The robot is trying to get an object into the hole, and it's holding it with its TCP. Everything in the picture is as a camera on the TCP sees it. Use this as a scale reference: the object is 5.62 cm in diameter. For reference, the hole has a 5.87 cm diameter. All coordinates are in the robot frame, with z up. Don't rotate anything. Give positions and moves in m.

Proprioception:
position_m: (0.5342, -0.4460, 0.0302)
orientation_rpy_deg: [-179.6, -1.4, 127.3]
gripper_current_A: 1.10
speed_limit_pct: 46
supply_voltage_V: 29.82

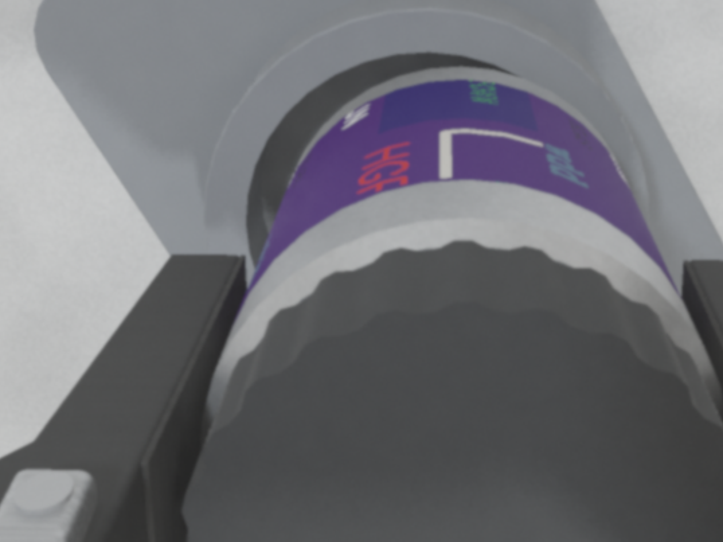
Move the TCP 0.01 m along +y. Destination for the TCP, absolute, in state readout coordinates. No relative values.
(0.5342, -0.4360, 0.0302)
